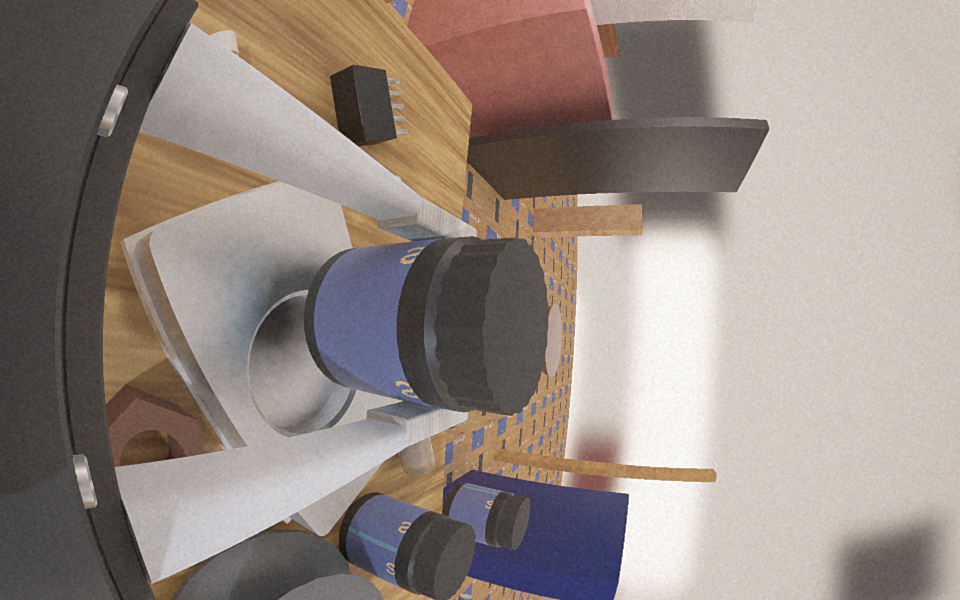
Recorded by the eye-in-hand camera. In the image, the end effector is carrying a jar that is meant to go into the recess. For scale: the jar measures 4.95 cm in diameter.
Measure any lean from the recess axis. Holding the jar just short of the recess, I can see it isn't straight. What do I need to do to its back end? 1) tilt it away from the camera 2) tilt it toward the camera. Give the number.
1
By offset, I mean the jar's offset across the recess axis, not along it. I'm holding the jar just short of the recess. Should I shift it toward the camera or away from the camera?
I should shift it toward the camera.
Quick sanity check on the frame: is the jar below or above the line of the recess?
Above
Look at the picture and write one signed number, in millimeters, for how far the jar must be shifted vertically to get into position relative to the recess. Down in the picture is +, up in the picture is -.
+19 mm
